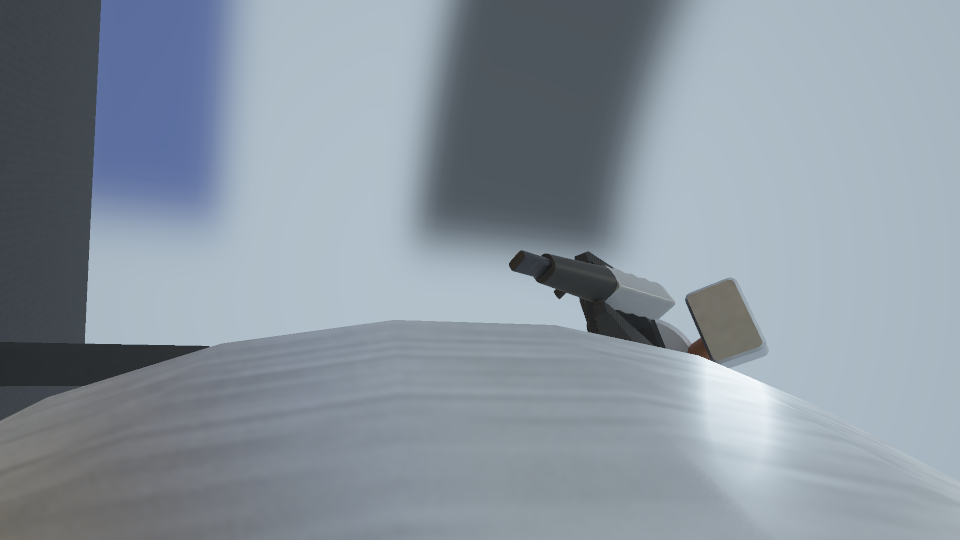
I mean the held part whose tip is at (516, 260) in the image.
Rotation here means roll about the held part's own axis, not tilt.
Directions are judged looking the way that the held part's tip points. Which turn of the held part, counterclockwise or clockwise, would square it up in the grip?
counterclockwise

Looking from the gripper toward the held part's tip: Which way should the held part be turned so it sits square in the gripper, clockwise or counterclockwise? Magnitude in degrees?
16.0° counterclockwise

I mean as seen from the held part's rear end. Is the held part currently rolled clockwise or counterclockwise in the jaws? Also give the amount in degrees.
16.0° clockwise

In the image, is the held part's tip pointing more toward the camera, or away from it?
toward

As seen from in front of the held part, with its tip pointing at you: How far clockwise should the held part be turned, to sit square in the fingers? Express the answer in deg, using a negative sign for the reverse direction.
16.0
